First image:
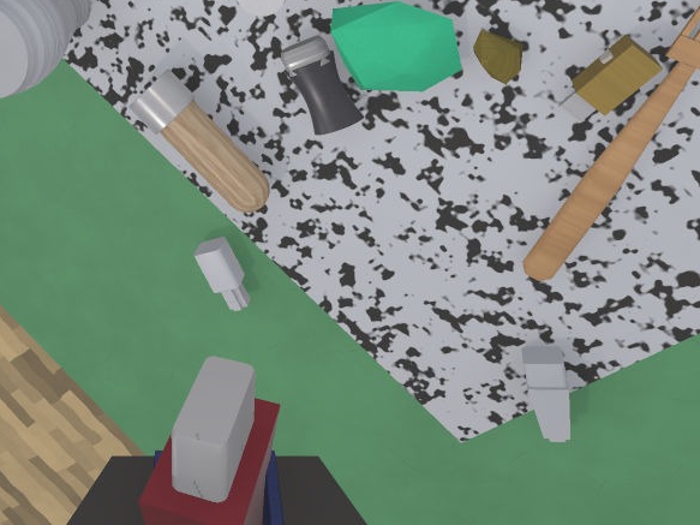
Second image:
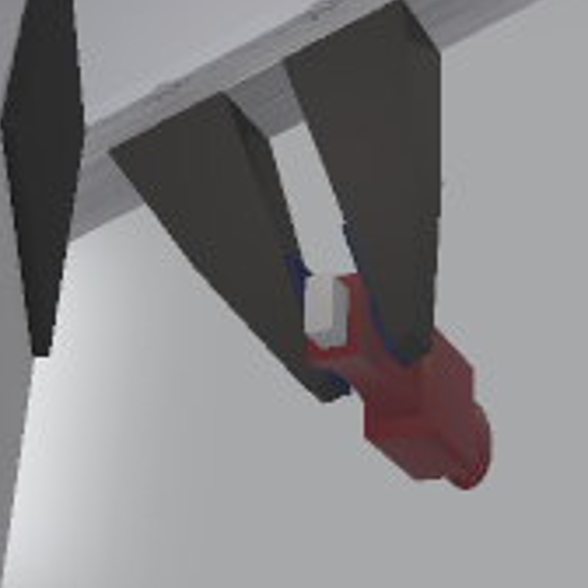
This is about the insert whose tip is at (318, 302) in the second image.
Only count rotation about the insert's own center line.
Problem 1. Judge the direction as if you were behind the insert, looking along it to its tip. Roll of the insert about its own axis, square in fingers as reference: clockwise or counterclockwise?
counterclockwise

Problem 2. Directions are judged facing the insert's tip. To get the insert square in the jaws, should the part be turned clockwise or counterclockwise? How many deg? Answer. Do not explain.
19° counterclockwise

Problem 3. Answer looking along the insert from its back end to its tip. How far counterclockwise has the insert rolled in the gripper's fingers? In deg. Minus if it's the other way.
19

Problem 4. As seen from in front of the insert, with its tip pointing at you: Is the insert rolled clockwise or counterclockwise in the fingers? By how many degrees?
19° clockwise
